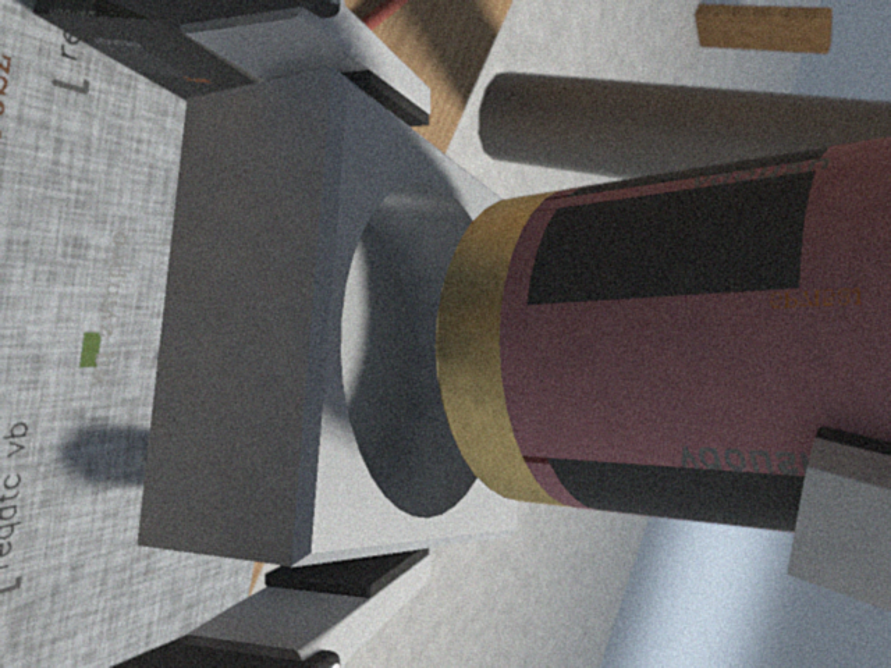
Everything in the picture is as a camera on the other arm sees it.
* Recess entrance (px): (437, 348)
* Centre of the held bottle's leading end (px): (521, 348)
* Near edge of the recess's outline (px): (341, 350)
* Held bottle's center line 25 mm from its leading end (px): (641, 345)
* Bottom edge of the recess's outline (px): (440, 515)
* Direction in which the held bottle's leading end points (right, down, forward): [-0.79, 0.03, 0.61]
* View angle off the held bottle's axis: 58 degrees
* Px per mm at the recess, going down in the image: 5.2
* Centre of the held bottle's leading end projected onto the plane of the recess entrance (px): (460, 349)
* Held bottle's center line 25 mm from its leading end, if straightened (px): (649, 346)
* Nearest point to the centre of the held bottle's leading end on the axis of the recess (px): (501, 347)
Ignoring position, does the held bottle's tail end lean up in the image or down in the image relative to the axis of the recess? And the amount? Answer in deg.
0 degrees
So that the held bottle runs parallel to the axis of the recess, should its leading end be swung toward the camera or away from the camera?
Toward
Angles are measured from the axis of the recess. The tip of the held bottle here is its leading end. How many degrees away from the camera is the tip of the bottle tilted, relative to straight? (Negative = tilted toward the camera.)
10°
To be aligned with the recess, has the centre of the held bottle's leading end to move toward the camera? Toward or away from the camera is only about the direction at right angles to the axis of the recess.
Yes
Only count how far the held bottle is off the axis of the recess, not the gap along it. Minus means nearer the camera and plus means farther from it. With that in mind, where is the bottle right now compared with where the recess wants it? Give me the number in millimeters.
+9.8 mm
